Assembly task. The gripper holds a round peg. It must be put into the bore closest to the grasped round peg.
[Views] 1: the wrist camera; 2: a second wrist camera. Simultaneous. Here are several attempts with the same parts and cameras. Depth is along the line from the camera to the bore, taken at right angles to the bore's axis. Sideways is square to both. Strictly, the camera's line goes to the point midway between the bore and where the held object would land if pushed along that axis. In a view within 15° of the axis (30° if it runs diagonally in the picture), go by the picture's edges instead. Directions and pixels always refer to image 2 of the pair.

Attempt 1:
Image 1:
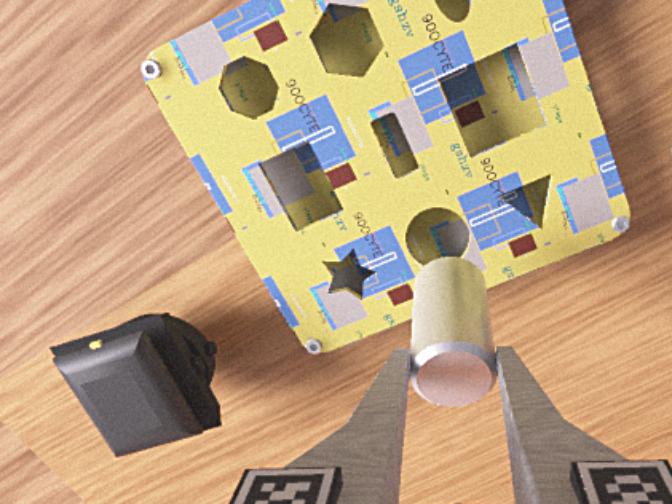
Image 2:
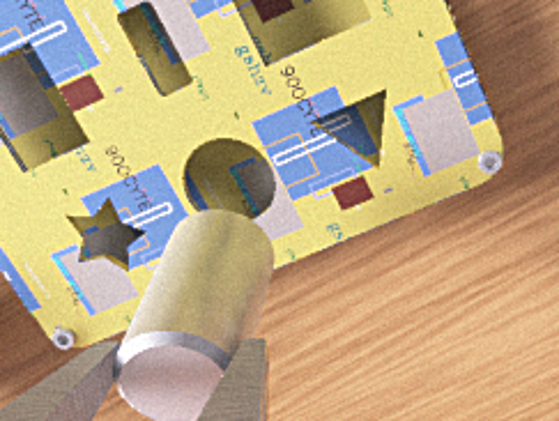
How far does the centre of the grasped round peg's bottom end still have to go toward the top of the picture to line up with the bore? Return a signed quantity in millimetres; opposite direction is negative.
+8.0
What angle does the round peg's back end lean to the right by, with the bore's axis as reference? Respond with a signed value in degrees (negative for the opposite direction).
+1

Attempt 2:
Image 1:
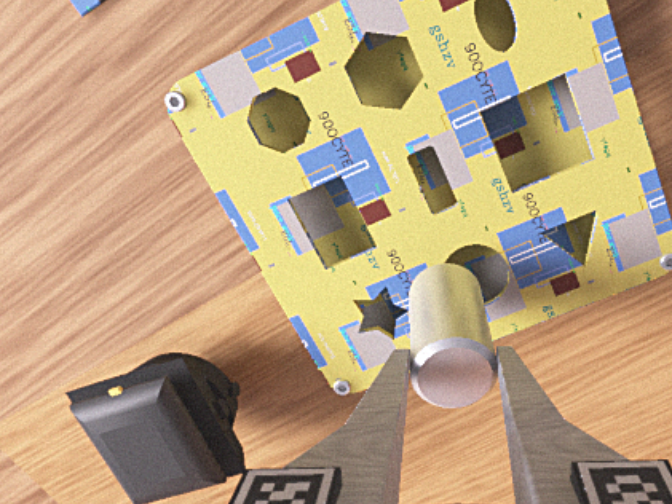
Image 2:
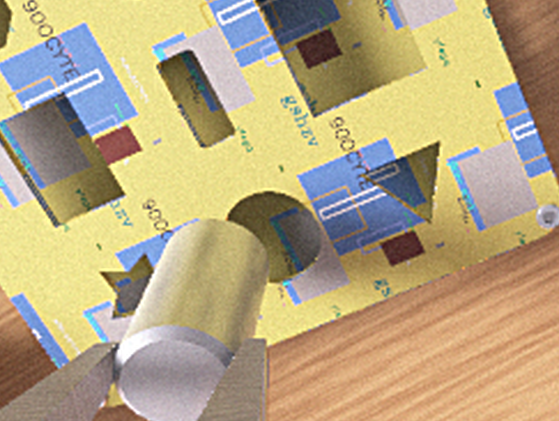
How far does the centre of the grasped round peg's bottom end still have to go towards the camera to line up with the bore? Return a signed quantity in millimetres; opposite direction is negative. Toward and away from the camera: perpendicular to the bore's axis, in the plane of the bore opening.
+7.4
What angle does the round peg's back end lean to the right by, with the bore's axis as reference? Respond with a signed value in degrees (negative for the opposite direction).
+7

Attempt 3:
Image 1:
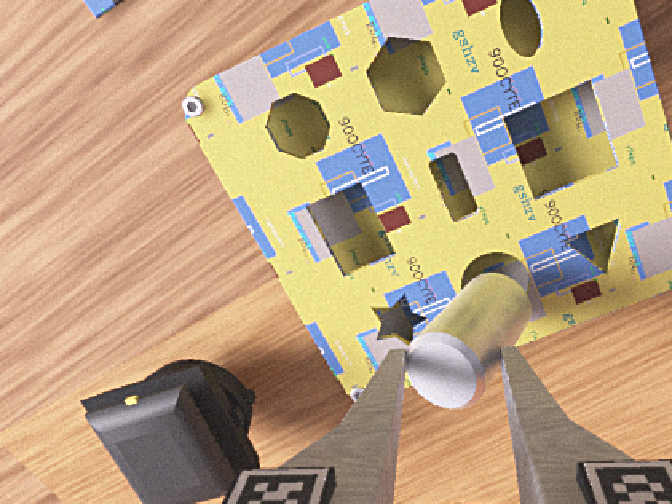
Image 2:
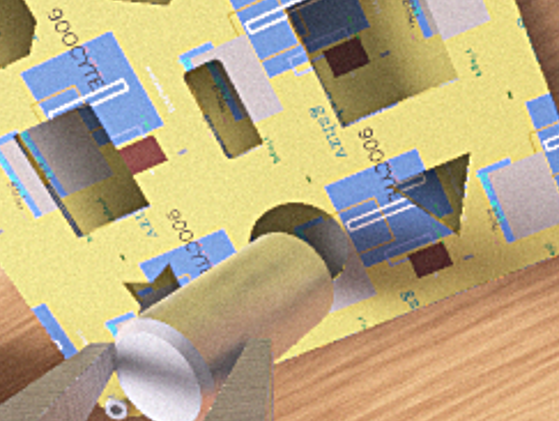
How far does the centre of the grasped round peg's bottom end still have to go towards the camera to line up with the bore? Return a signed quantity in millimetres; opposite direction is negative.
+2.7
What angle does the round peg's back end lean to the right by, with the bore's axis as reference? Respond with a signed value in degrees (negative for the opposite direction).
-21
